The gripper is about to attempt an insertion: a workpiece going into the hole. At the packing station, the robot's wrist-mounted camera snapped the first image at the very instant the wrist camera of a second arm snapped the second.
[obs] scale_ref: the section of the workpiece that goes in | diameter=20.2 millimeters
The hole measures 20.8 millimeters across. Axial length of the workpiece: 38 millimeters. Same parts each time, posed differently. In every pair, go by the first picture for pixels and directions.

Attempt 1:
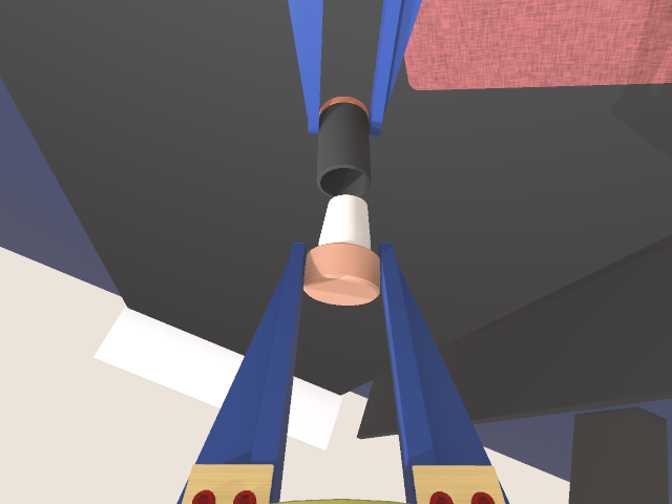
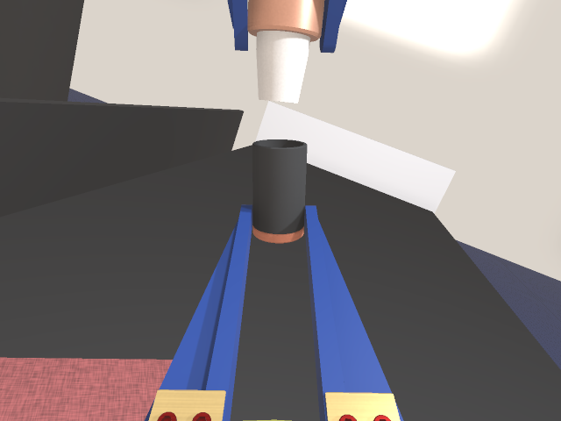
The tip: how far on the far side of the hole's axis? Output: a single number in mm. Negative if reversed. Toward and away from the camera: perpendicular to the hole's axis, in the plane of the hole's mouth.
-8.1
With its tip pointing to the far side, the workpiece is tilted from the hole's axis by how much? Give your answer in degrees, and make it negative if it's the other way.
-3
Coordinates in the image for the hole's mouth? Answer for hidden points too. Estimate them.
(343, 183)
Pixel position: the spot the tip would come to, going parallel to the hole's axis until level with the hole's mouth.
(347, 171)

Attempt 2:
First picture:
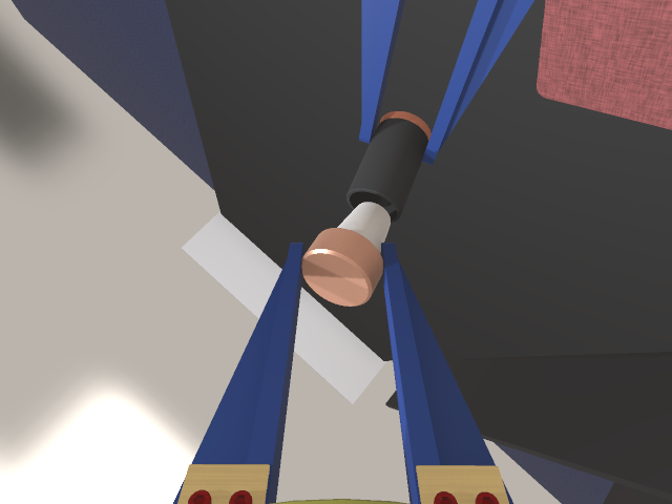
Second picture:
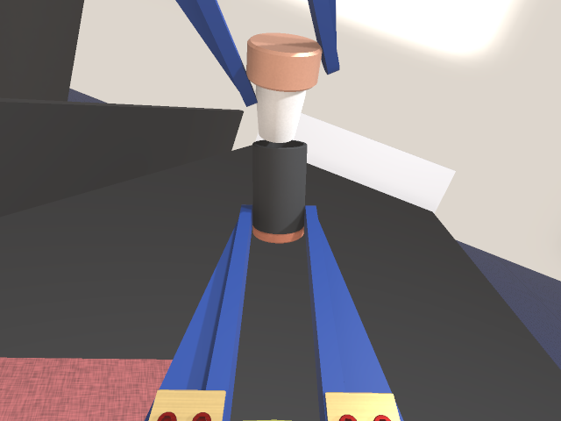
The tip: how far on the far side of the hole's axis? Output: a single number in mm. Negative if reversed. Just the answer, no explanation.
+1.5
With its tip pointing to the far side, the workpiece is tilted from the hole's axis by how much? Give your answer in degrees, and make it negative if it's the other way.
+18
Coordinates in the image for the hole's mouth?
(372, 207)
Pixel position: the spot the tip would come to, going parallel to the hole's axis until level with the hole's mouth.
(375, 210)

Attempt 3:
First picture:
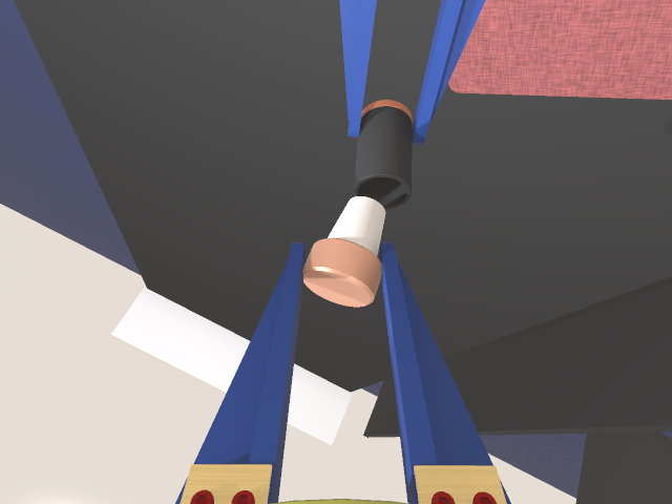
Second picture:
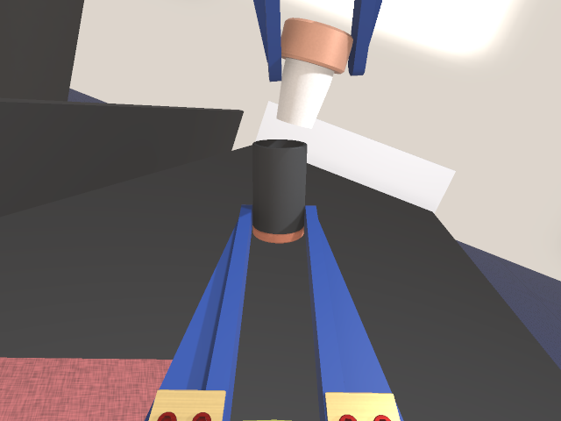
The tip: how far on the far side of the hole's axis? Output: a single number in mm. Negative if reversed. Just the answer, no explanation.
-0.8
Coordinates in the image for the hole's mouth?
(382, 193)
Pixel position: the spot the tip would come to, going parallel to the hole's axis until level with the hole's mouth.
(368, 191)
